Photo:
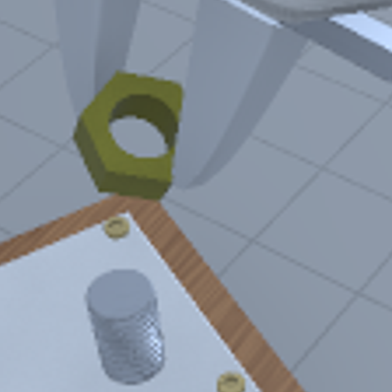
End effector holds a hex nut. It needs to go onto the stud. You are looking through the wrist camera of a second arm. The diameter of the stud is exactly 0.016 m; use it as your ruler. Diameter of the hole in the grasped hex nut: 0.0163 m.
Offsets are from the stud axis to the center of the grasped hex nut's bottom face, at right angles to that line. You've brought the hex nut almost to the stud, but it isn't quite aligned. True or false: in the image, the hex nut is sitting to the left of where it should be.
False

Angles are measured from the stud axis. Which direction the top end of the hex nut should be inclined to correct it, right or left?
It should be inclined to the left.

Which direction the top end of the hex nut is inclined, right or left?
It is inclined to the right.

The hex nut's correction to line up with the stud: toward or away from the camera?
Toward

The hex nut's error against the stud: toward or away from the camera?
Away

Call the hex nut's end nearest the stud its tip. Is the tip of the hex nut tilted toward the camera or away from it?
away

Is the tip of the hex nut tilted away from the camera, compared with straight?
Yes

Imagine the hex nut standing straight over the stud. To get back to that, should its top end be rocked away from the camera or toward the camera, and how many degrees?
Away from the camera, 27.1 degrees.
